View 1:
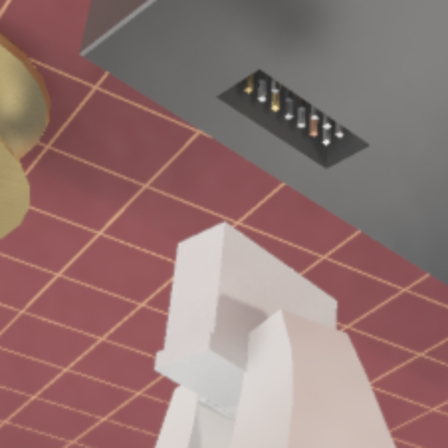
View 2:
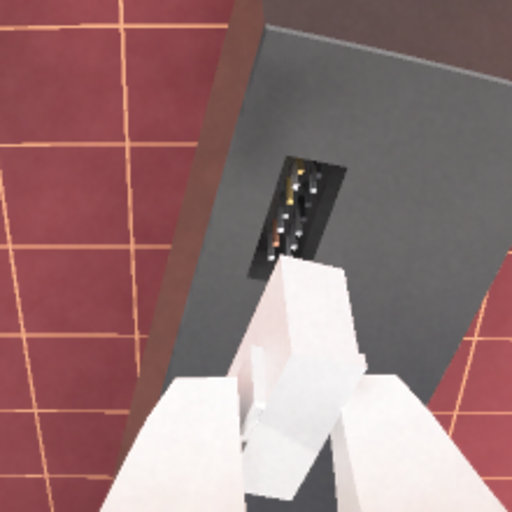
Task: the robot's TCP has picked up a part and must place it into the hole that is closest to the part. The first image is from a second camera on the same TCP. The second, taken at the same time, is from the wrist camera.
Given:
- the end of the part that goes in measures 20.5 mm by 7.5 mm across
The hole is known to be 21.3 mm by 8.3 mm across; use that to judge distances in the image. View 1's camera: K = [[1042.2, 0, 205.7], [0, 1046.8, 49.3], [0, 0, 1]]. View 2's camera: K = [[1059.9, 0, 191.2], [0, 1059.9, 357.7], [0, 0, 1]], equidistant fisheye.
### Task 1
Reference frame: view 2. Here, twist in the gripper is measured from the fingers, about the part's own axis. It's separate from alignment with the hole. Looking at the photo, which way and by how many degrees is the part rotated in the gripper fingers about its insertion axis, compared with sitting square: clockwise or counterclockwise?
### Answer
clockwise, 17°

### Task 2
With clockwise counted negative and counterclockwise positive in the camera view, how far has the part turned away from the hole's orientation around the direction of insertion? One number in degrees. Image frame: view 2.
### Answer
-4°

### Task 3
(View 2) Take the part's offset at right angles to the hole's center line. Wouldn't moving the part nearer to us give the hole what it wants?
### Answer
No

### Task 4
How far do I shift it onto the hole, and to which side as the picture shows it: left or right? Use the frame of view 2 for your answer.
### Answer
3 mm to the right

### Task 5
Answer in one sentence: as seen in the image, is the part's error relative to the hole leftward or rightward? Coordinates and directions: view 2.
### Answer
Its error is leftward.

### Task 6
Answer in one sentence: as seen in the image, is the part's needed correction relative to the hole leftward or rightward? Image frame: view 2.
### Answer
Its needed correction is rightward.
